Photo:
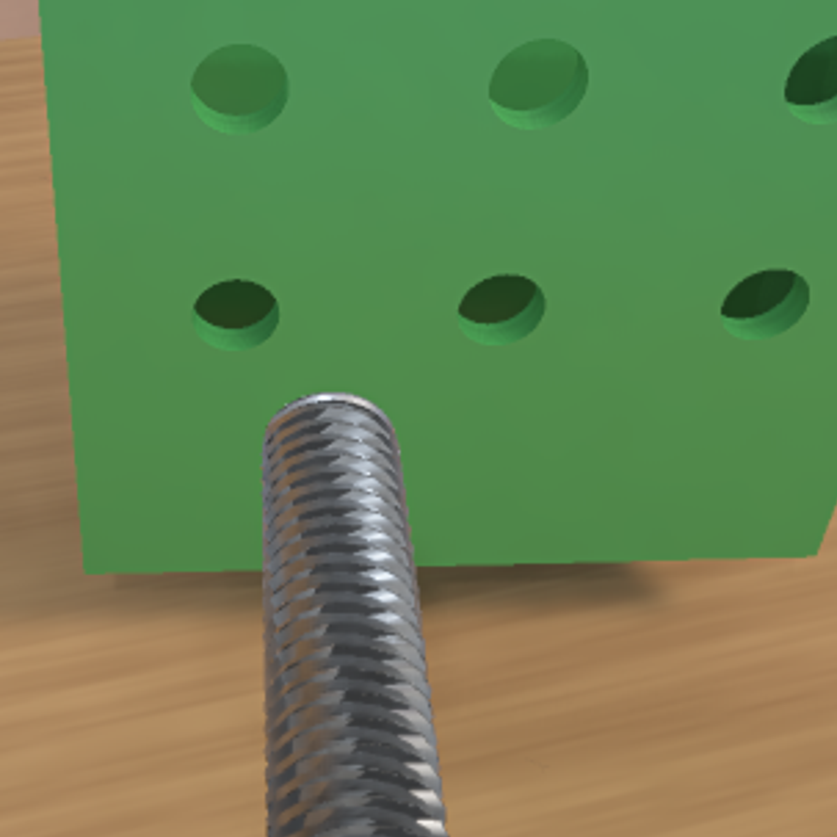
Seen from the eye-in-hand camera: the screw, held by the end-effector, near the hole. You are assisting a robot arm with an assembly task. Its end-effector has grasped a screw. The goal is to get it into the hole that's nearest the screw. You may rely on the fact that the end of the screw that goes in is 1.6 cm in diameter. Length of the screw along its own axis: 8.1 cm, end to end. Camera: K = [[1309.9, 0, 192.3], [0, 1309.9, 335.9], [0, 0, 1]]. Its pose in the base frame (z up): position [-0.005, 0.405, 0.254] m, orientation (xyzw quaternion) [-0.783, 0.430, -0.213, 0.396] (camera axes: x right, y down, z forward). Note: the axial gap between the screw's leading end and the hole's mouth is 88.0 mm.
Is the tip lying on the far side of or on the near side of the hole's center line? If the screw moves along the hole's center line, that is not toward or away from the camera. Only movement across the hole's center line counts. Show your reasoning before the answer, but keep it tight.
Tip at [329, 439], hole at [239, 90]
Gap along the axis ≈ 88.0 mm
Pushed straight in, it lands at [272, 99]
Its miss has a component of 13.9 px to the far side
Scale that way ≈ 5.36 px/mm
Offset = 13.9 / 5.36 = 2.6 mm
Answer: far side

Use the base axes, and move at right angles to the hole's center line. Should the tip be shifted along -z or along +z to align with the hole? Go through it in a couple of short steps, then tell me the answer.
Move right ≈ -5.3 mm, along [0.56, -0.82, 0.15]
Move to the far side ≈ -2.6 mm, along [0.09, -0.13, -0.99]
z: -5.3 × 0.15 + -2.6 × -0.99 = 1.8 mm
Answer: +z

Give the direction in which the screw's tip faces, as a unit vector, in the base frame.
[0.86, 0.51, 0.02]

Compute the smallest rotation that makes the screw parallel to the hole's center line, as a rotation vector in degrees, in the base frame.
[-1, 1, 4]

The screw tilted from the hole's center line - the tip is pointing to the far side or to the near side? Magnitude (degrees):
1° to the near side

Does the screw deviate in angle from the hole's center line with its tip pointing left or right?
right
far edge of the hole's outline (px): [246, 133]
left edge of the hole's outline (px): [190, 98]
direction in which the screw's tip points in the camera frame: [0.04, -0.61, 0.79]
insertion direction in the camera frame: [-0.03, -0.60, 0.80]
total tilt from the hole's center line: 4°
